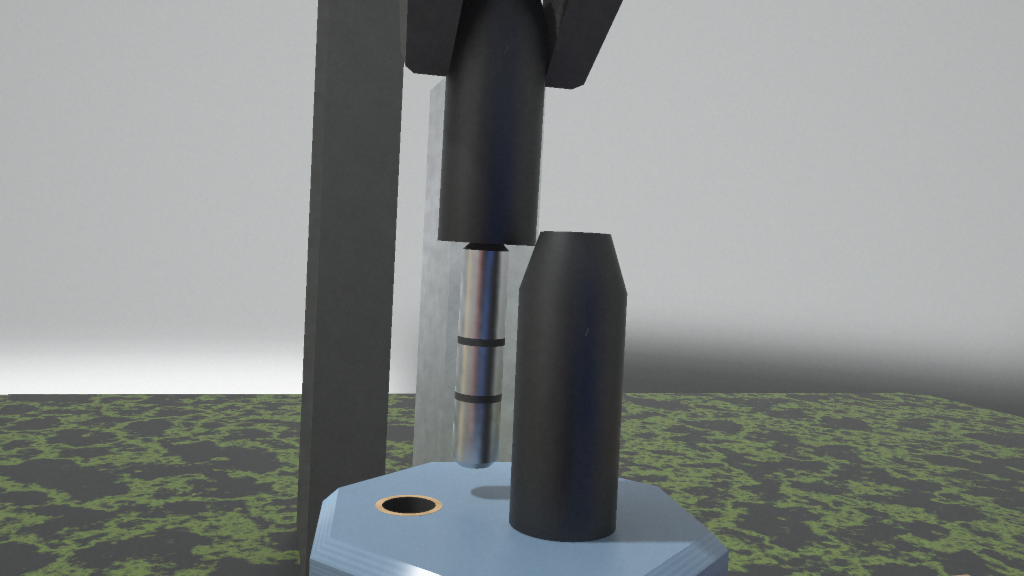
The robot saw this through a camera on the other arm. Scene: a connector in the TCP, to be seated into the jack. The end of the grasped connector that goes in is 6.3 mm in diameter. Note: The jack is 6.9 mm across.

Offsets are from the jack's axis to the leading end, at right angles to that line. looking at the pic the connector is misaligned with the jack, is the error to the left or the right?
to the right
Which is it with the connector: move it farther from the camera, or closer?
Move it closer to the camera, 5.9 mm.
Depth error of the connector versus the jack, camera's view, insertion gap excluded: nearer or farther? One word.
farther
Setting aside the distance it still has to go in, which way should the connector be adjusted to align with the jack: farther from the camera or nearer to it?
Nearer
